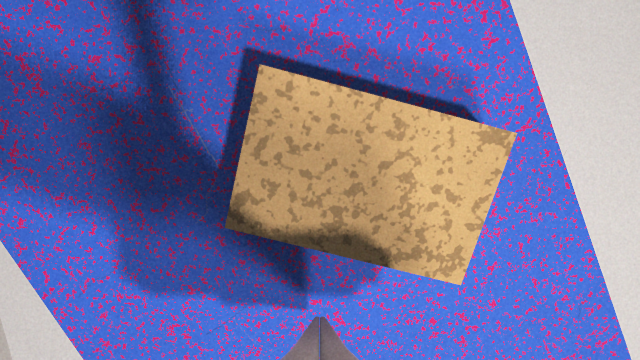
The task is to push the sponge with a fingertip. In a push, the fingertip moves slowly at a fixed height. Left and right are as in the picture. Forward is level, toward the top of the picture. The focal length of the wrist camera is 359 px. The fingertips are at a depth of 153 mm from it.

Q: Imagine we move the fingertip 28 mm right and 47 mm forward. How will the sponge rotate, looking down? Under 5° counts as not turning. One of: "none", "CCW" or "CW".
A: CCW

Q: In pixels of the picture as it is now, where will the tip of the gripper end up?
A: [389, 229]

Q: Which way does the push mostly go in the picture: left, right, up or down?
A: up

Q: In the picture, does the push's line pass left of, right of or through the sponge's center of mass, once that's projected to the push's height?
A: Right of it

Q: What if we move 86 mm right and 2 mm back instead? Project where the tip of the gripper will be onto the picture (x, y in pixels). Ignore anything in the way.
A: [522, 338]

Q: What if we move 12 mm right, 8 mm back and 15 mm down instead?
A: [345, 330]
